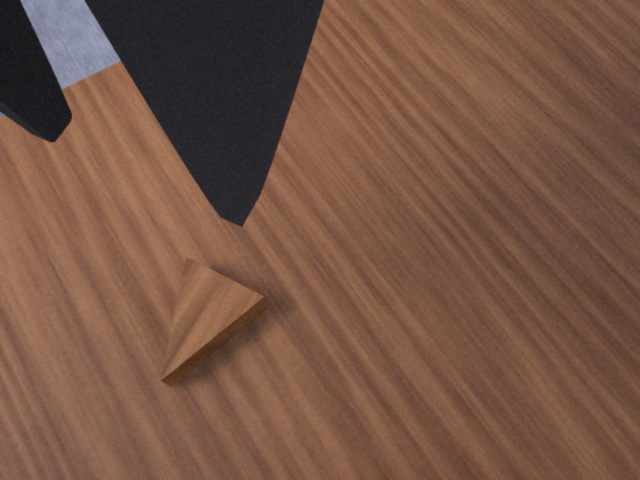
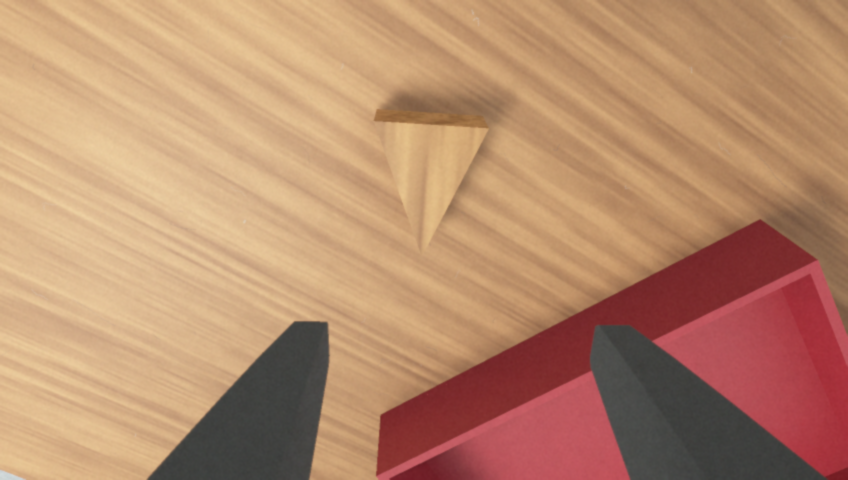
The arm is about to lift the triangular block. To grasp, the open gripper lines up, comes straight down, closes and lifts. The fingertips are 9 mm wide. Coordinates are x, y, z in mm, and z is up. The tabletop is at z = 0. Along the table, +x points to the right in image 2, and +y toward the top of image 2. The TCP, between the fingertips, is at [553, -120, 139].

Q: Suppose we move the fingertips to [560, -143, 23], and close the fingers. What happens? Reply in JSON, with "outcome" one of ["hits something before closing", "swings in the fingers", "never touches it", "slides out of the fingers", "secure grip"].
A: {"outcome": "never touches it"}

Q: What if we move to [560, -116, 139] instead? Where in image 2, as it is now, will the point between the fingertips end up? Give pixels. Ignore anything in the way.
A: [505, 319]

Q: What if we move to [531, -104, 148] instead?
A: [330, 291]
